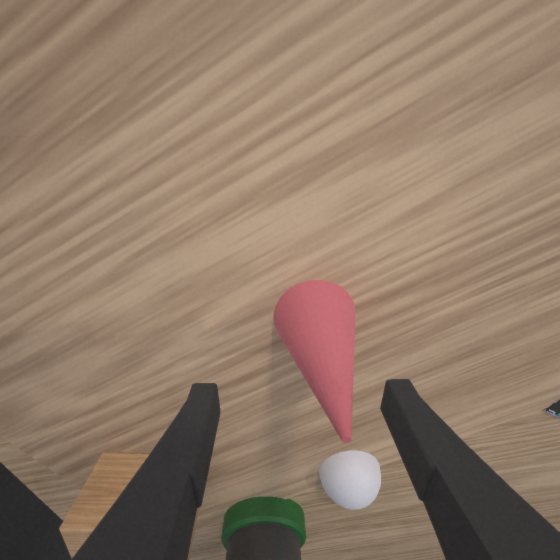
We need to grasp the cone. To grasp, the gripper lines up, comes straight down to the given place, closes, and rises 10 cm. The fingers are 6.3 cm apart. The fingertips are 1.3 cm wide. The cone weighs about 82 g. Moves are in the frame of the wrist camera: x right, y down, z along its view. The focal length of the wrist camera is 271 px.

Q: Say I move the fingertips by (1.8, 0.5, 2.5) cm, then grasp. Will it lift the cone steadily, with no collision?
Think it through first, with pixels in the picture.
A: Open fingertips: (269, 384) and (400, 381)
Their height above the table: 6.9 cm
Way in: clear.
The fingers overlap it by 2.4 cm from their tips.
Width at the pads: 1.7 cm
Once gripped, the pads press on it about 15° from head-on.
Weight: about 82 g
Center of mass: (319, 338), 0.4 cm horizontally from the middle of where it's gripped
The pads can hold that.
Answer: Yes
